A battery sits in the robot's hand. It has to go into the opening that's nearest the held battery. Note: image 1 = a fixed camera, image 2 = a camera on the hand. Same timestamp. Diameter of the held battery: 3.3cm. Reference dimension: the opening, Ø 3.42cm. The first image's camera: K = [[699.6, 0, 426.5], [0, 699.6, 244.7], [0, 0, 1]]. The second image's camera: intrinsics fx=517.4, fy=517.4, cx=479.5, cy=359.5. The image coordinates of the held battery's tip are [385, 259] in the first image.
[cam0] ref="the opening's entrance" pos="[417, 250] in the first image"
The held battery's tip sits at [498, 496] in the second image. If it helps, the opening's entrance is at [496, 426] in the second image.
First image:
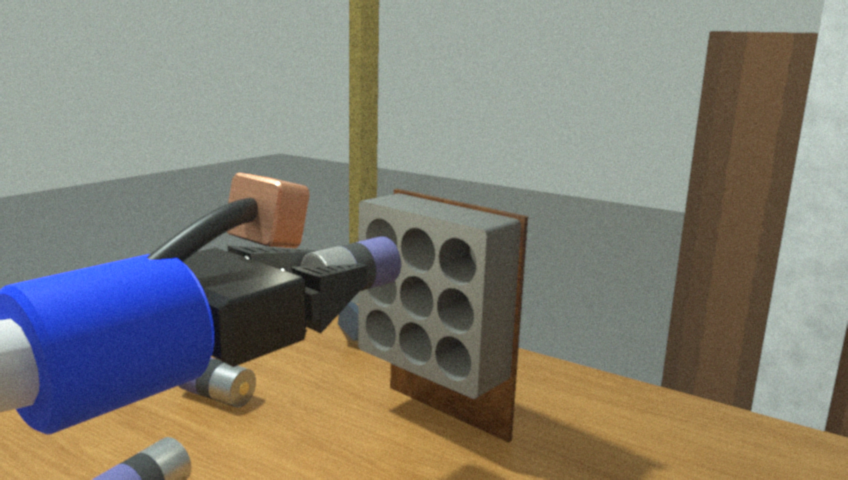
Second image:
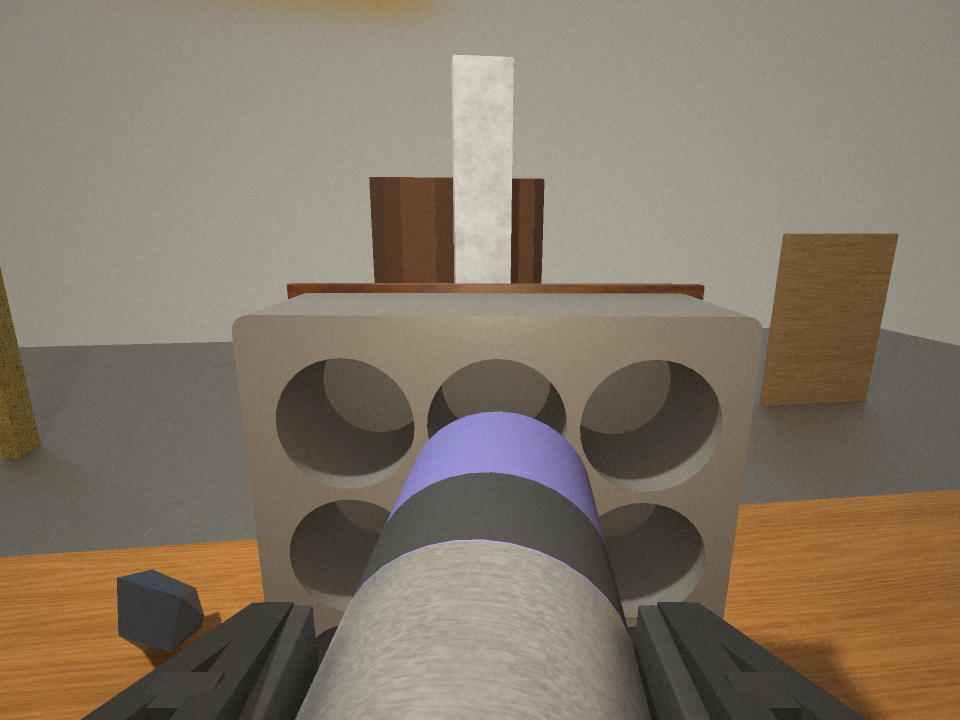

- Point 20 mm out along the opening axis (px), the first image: [399, 255]
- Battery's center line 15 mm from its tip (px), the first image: [369, 263]
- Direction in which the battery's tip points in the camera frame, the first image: [0.70, -0.18, 0.69]
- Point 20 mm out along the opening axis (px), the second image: [497, 463]
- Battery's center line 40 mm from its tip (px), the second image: [481, 686]
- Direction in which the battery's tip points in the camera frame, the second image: [0.08, -0.25, 0.97]
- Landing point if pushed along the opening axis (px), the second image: [496, 426]
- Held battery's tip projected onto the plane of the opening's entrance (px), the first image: [417, 250]
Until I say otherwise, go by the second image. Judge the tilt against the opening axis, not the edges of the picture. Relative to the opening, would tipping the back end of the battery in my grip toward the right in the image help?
Yes
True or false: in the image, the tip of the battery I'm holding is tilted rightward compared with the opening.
True
